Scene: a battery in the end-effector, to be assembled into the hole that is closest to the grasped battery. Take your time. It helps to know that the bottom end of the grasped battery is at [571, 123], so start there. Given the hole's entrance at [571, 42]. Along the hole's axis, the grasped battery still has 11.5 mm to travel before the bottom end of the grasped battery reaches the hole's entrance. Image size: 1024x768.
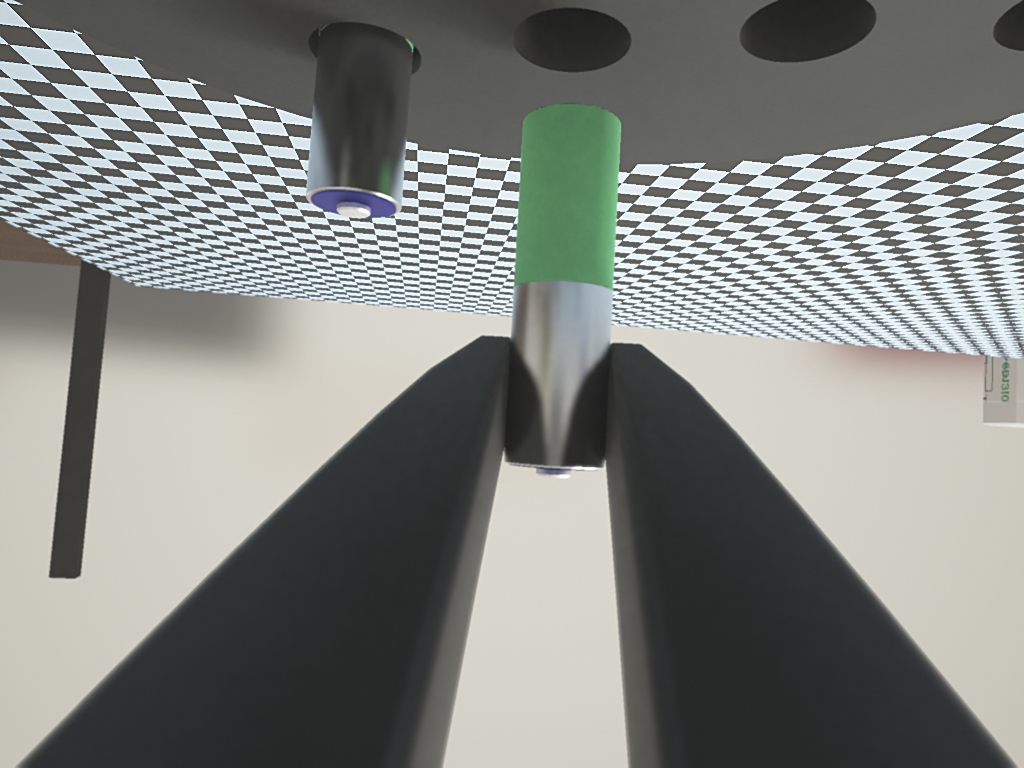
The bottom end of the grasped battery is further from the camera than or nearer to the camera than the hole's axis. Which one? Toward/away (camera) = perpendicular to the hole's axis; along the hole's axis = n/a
further

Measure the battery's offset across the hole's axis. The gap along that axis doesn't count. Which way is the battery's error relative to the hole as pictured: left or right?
Right

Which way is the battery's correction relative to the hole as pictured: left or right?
Left

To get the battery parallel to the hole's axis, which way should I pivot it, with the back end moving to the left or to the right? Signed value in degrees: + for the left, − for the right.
0

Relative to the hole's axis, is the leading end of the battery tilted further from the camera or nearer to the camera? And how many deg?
0°

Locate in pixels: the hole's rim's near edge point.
[573, 7]

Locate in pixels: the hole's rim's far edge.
[569, 72]

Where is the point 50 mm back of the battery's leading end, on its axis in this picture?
[553, 466]

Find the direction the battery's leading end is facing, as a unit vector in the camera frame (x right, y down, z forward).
[0.06, -1.00, 0.07]

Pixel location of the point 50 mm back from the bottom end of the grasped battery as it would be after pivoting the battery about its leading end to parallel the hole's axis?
[551, 466]

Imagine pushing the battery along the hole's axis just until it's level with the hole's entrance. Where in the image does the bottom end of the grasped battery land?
[576, 47]
